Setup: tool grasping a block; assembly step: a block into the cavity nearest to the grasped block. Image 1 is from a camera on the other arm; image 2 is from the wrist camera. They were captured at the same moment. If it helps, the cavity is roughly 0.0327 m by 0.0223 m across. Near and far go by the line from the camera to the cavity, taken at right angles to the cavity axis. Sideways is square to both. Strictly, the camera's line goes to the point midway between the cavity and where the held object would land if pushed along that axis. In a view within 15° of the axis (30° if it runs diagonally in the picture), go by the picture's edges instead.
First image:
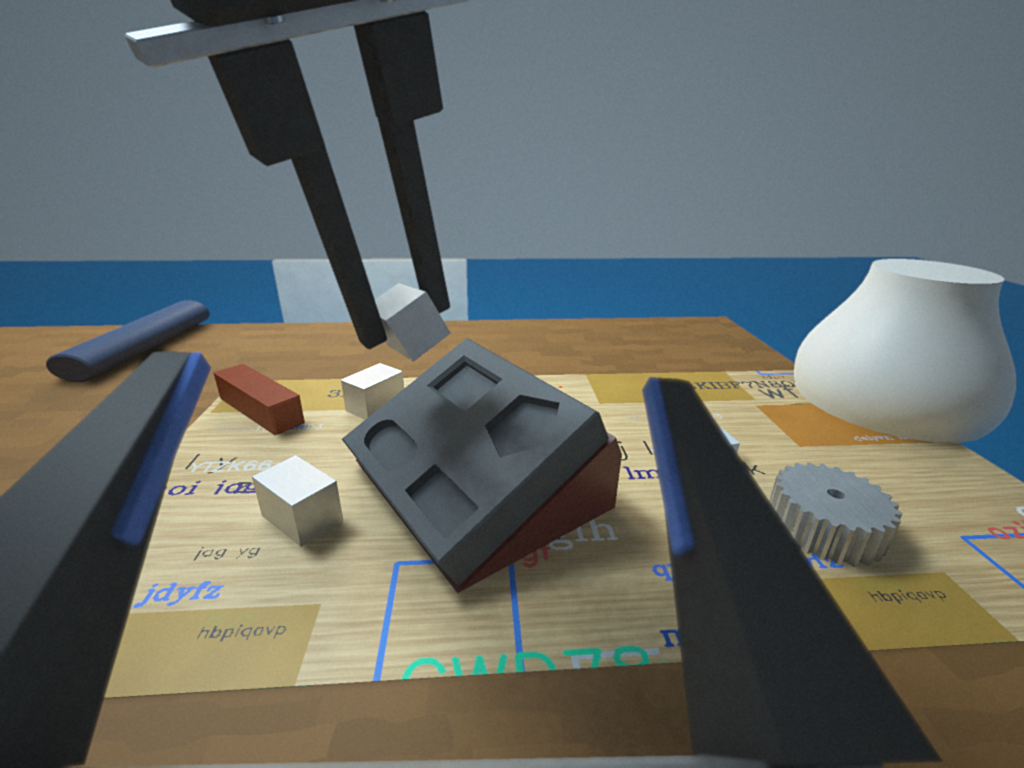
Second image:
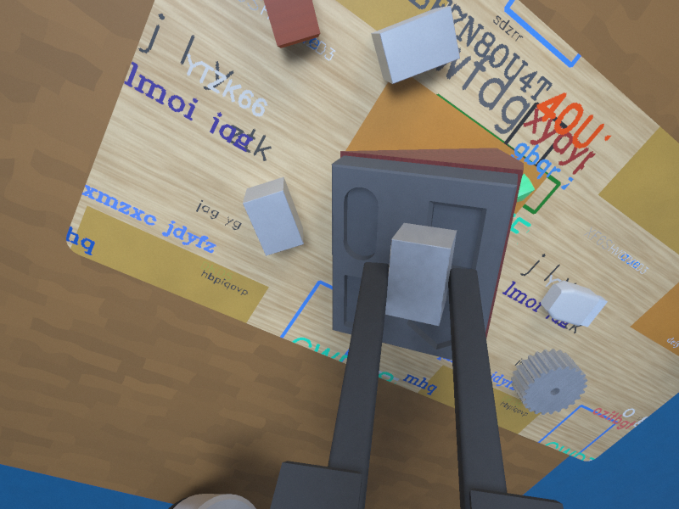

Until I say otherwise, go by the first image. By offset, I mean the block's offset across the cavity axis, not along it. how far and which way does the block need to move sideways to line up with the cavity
8 mm right
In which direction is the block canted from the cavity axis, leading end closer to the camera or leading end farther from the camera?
Closer
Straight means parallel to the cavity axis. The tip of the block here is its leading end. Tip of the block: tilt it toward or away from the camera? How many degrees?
Away, 7°
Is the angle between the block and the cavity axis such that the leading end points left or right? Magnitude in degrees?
1 degree right
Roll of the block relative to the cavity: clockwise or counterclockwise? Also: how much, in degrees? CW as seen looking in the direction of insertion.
0 degrees
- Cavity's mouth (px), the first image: [463, 382]
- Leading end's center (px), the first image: [418, 340]
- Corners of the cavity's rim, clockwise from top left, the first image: [431, 384], [463, 358], [497, 380], [463, 409]
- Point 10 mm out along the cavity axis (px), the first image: [454, 368]
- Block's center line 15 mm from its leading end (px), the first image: [401, 313]
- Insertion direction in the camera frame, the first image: [0.36, 0.69, 0.63]
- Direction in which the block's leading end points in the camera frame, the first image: [0.41, 0.74, 0.54]
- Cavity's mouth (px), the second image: [452, 240]
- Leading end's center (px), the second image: [425, 262]
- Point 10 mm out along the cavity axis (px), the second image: [449, 249]
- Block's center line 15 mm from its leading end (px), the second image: [419, 276]
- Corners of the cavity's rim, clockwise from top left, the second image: [432, 205], [481, 212], [470, 273], [425, 265]
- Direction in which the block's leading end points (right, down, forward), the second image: [0.34, -0.34, 0.88]
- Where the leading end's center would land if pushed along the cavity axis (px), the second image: [438, 231]
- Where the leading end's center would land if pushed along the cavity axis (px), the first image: [449, 388]
